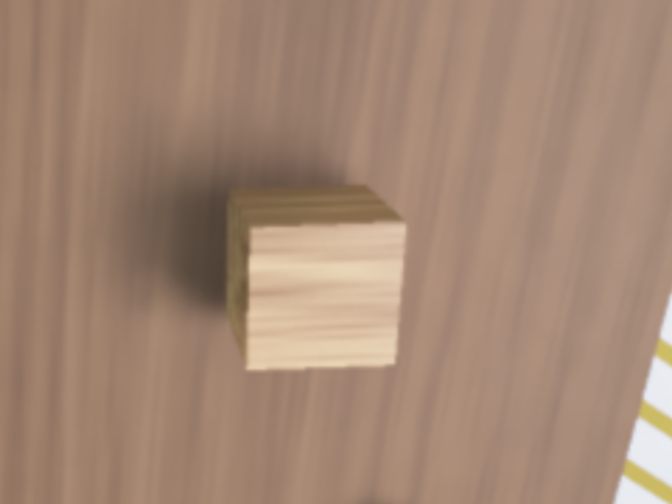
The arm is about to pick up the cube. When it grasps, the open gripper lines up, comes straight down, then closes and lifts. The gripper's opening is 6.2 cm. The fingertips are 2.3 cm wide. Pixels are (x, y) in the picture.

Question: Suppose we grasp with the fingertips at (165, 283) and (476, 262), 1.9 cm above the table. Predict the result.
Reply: It's held firmly, and lifts cleanly.
